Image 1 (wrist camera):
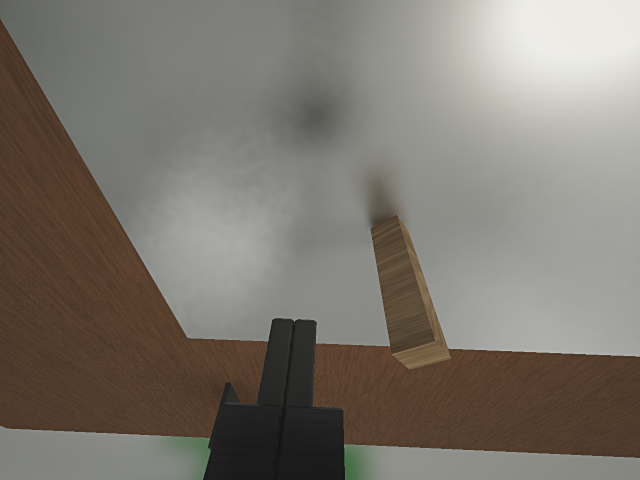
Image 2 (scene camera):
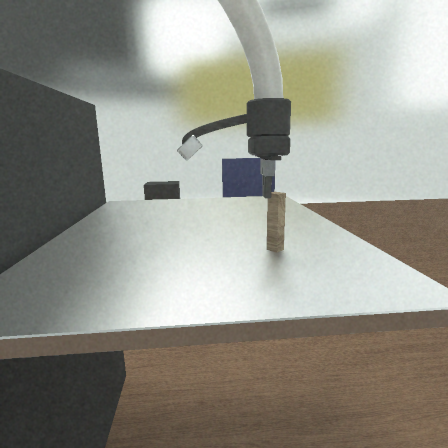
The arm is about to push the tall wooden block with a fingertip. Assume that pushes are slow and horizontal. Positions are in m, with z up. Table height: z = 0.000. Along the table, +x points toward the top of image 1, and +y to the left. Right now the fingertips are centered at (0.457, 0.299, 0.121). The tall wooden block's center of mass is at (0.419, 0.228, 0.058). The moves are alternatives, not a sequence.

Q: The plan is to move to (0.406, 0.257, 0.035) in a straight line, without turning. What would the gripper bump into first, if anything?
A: The tall wooden block

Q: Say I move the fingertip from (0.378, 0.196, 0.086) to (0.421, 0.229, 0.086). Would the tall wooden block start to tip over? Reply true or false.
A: true

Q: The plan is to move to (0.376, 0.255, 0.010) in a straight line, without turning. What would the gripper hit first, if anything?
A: The tall wooden block

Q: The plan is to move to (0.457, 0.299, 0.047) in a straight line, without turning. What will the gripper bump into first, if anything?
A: Nothing
